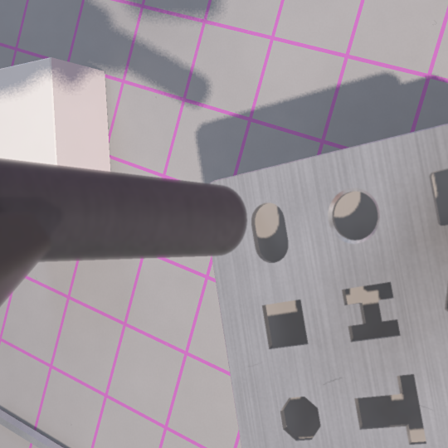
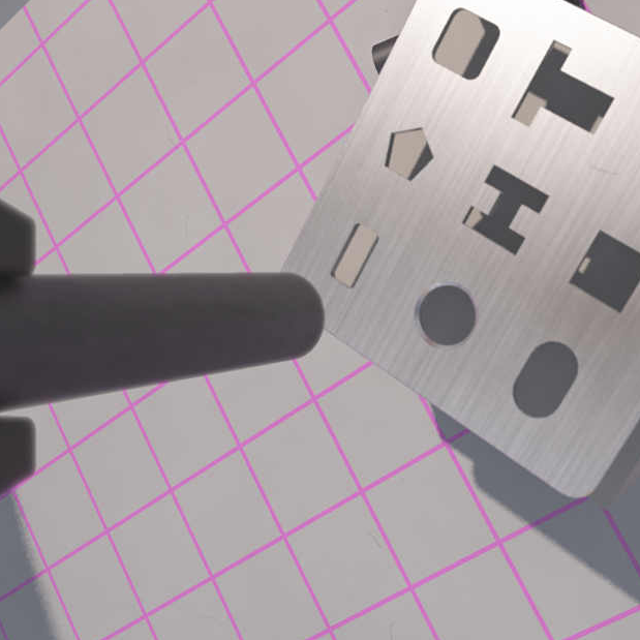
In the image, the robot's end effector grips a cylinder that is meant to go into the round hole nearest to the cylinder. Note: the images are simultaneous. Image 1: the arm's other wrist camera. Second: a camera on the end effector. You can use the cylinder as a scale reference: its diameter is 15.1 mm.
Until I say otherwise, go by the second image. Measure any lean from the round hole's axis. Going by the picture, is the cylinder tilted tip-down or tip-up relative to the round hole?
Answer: tip-up

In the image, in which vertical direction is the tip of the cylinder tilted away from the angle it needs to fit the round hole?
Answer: Up

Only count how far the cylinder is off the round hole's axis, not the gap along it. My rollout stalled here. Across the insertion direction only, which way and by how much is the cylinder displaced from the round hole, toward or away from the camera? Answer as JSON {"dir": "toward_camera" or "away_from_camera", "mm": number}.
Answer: {"dir": "toward_camera", "mm": 1}

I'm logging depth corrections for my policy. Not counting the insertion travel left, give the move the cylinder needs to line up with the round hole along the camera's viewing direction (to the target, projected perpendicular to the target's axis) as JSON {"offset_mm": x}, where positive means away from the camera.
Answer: {"offset_mm": 1}
